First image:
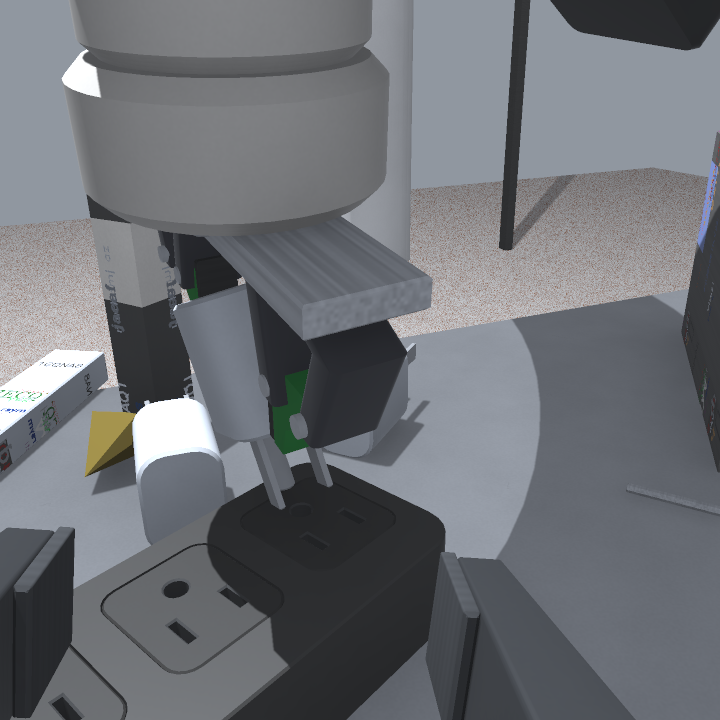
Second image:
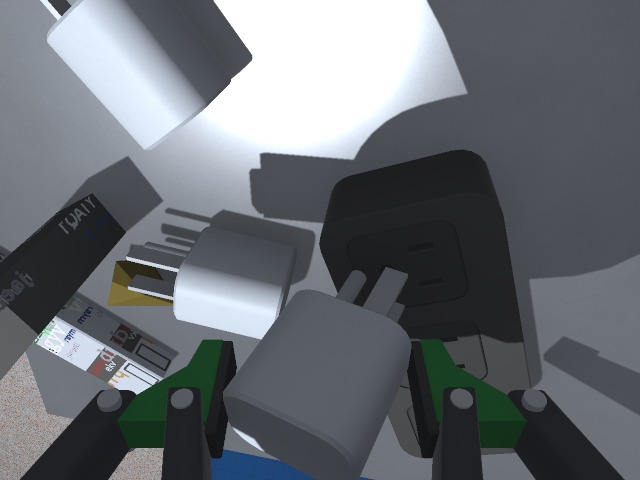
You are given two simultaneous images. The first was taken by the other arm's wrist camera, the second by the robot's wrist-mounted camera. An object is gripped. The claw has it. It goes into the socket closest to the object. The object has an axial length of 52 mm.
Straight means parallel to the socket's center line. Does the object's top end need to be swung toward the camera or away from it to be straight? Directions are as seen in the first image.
The top end needs to be swung toward the camera.
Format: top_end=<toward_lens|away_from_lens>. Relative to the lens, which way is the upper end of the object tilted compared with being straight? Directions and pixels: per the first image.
top_end=away_from_lens
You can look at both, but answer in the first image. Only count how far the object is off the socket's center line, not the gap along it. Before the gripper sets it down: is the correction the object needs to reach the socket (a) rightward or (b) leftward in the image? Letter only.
a
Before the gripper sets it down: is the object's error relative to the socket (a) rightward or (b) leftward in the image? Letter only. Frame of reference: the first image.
b
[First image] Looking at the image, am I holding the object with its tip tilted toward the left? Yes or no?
No
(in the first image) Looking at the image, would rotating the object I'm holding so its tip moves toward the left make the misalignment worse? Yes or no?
No
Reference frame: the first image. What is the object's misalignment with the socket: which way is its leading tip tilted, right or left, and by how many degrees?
Right, 15 degrees
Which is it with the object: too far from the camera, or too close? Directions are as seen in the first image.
Too far from the camera, 6.3 mm.
